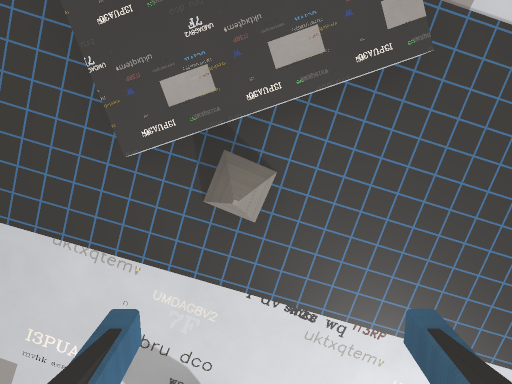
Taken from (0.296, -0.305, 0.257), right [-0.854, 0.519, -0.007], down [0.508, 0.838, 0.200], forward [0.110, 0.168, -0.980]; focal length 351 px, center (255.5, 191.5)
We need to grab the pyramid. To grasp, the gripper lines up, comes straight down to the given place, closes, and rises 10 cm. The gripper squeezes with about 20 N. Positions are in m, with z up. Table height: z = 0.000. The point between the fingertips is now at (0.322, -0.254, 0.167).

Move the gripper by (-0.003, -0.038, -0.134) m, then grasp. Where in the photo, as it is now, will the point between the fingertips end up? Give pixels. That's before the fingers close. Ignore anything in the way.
(237, 157)

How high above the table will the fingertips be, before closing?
0.033 m

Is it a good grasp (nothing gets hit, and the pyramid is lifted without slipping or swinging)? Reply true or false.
false
